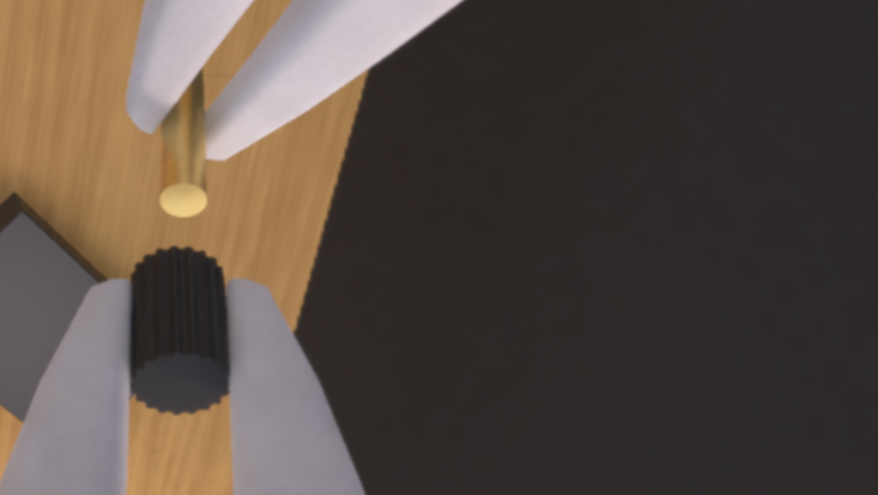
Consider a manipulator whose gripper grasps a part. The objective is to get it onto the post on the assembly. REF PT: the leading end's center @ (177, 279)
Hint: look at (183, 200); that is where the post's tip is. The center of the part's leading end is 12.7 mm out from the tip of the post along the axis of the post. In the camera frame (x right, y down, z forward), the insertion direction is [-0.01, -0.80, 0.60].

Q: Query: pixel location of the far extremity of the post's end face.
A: (183, 217)

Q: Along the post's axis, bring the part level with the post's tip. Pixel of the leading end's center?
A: (177, 217)

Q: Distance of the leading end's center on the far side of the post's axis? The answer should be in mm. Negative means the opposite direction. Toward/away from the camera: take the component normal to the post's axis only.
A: 3.6

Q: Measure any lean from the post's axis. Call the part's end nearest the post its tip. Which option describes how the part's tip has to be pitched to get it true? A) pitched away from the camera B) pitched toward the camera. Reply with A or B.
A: B

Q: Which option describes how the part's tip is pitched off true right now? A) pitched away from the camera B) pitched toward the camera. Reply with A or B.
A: A

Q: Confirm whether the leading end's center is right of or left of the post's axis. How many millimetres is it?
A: 1.0 mm left

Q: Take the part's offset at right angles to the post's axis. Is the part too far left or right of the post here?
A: left
